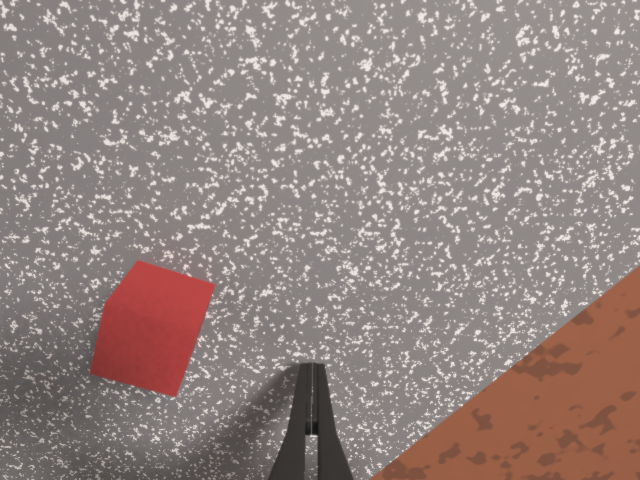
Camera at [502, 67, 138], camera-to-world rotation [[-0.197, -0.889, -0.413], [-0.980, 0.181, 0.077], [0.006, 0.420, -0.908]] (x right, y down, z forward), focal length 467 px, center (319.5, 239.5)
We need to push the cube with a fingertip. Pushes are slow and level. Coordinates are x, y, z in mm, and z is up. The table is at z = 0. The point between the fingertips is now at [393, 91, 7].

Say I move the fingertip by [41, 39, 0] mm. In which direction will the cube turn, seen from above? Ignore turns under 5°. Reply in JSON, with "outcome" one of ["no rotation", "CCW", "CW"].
{"outcome": "CCW"}
